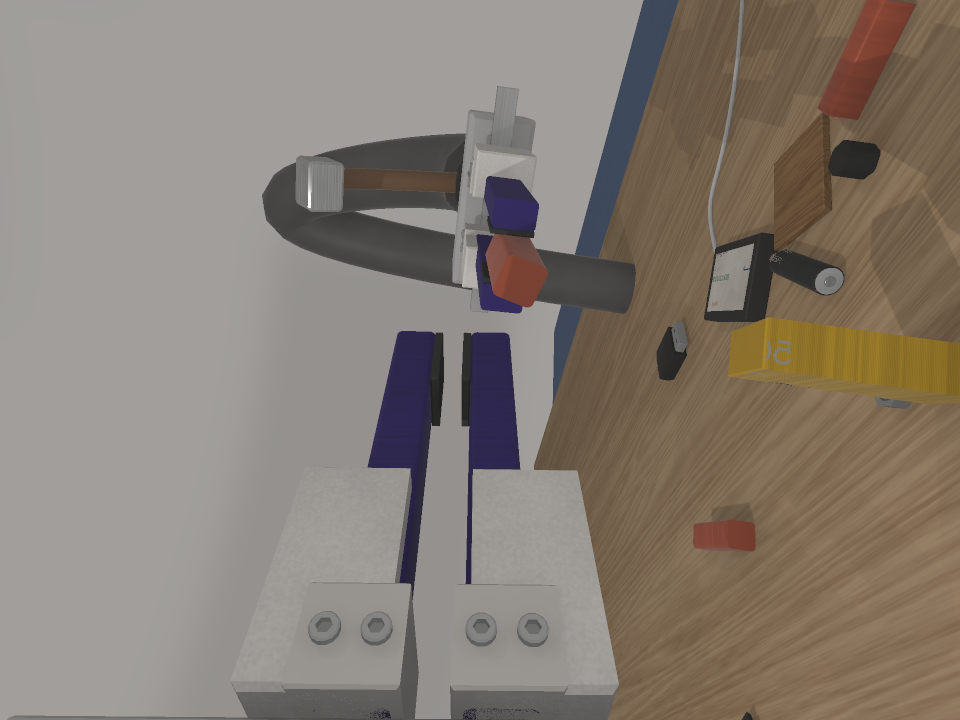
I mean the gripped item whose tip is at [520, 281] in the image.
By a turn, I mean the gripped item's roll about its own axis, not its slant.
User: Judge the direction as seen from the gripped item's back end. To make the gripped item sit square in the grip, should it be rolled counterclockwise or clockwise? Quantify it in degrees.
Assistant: Clockwise, 16°
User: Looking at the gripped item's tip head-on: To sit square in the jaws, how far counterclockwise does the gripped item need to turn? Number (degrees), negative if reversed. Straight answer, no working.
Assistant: 16
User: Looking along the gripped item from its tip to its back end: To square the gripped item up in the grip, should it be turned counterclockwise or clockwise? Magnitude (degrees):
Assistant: Counterclockwise, 16°
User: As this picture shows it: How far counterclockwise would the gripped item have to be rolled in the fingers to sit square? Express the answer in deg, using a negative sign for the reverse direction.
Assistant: 16
